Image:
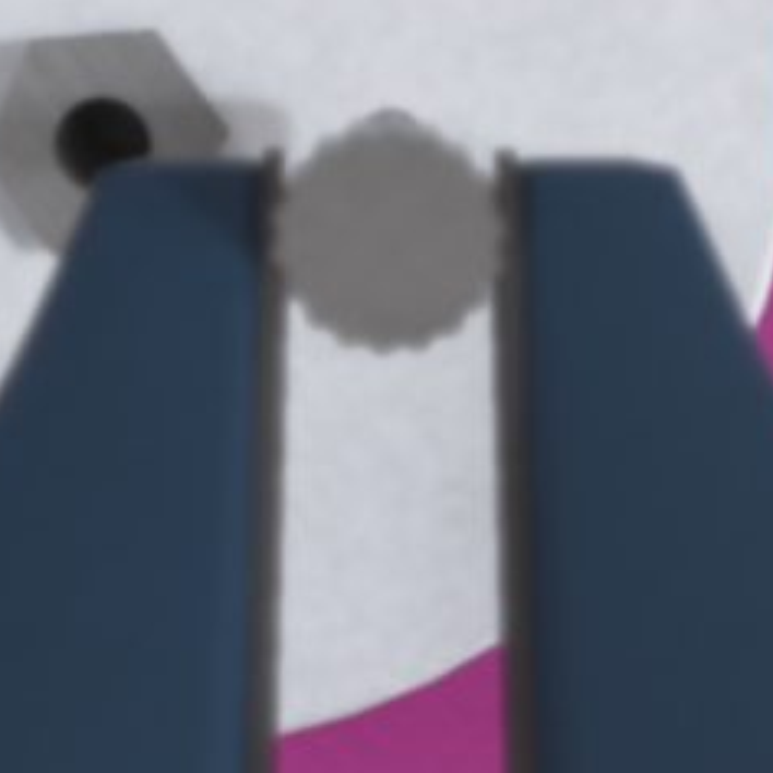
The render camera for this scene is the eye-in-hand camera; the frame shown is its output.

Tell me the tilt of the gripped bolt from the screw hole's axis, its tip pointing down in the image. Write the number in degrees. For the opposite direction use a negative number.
0
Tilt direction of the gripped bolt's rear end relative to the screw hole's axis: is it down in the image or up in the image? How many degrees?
0 degrees
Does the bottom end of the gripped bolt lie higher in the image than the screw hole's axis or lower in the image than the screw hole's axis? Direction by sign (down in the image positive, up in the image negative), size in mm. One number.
0
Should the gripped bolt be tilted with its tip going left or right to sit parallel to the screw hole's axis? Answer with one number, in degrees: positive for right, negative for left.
0
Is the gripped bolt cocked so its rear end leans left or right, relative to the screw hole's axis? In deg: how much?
0 degrees
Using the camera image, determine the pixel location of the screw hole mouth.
(102, 145)
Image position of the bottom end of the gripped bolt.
(388, 146)
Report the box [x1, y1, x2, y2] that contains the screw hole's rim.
[53, 96, 151, 194]
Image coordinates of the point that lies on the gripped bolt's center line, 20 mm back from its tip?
(388, 229)
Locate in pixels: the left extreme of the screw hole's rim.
(53, 145)
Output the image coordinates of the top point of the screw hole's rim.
(101, 96)
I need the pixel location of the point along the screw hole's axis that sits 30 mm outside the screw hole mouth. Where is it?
(1, 282)
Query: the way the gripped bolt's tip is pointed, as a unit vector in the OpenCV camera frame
[0.00, -0.19, 0.98]
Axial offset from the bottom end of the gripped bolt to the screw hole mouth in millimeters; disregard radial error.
Can't tell exactly when looking along the axis: roughly 0 to 8 mm. A side view would help.
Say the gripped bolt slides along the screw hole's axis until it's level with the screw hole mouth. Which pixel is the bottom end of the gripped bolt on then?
(388, 137)
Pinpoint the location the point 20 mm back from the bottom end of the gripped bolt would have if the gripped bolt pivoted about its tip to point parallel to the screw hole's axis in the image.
(388, 229)
